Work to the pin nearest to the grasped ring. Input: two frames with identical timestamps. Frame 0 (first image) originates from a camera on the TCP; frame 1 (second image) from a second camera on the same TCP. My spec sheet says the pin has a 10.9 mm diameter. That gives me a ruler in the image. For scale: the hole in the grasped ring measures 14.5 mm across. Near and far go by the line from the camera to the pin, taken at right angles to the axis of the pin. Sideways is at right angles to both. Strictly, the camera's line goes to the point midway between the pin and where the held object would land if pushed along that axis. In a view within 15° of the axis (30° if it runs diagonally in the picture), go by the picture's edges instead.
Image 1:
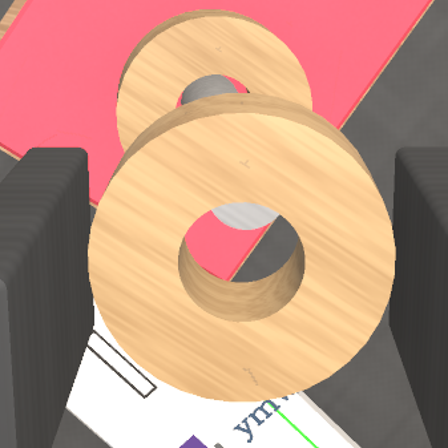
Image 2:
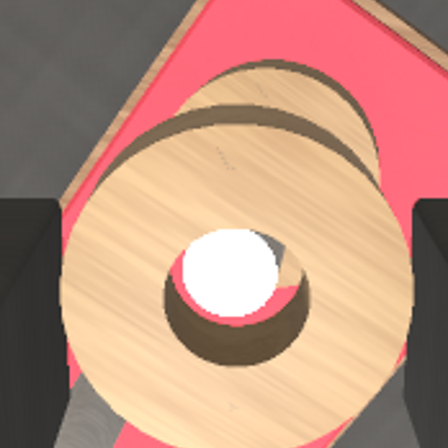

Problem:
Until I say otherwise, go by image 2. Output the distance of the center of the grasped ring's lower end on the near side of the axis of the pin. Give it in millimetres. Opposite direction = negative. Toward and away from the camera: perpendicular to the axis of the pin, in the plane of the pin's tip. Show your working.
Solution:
Image 2: leading end at [236, 262], pin at [229, 271]
Image 1: leading end at [241, 228], pin at [248, 190]
Let g be the gap along the axis, d the offset away from image 2's camera, and s the offset to the right in image 2
s ≈ 0.4 mm
In image 2 it looks -1.2 mm out along the axis: 0.33 g + 0.94 d = -1.2
In image 1 it looks 4.1 mm out along the axis: 0.32 g - 0.69 d - 0.65 s = 4.1
Solving: g = 6.2 mm, d = -3.4 mm
=> 3.4
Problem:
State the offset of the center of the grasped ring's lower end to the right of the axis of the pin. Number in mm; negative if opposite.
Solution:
0.4
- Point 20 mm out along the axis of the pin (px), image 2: [203, 335]
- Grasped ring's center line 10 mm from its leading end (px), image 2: [236, 293]
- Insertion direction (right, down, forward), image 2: [0.12, -0.23, 0.97]
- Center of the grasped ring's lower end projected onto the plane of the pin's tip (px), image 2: [243, 246]
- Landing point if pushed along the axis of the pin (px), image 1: [236, 213]
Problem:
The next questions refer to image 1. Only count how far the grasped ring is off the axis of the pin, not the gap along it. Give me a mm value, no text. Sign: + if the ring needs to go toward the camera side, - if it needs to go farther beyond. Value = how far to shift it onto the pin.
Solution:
2.3
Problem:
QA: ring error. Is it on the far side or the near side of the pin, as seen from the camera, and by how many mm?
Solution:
Far side, 2.3 mm
